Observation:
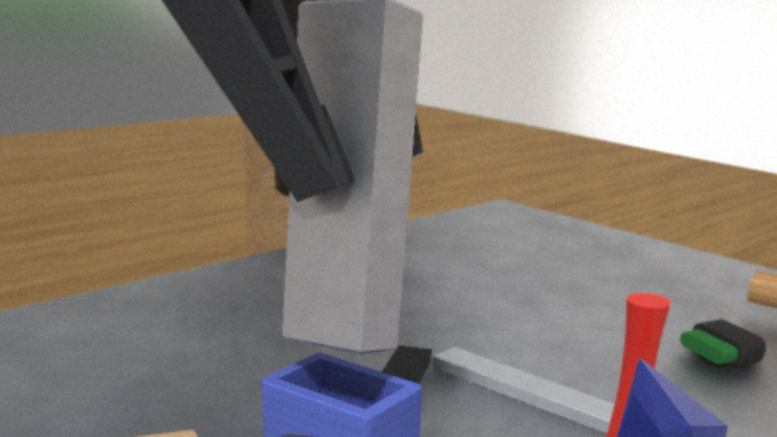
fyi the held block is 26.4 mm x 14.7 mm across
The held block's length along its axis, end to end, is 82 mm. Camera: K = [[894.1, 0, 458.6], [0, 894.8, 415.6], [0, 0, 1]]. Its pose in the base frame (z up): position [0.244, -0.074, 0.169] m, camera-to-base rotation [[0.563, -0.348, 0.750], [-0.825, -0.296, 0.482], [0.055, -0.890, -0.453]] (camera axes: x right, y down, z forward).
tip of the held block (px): (339, 345)
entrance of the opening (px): (341, 382)
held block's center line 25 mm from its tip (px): (345, 247)
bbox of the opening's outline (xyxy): [277, 358, 405, 409]
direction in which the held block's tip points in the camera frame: [-0.09, 0.97, 0.21]
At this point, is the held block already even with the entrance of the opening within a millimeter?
no
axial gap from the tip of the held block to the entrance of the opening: 11.1 mm
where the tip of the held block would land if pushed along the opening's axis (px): (339, 383)
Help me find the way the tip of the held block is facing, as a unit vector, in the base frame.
[-0.23, -0.11, -0.97]
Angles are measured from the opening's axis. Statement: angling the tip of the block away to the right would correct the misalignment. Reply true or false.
true
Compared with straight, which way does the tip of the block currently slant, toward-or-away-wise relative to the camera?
Toward the camera
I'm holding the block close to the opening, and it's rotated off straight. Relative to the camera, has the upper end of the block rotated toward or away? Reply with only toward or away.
away
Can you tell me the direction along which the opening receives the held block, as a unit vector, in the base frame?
[0.00, 0.00, -1.00]
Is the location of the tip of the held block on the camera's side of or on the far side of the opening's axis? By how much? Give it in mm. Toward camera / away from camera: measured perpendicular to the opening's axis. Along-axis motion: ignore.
0.8 mm to the camera's side
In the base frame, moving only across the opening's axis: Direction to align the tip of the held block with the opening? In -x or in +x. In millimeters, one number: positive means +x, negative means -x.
+1.0
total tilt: 15°
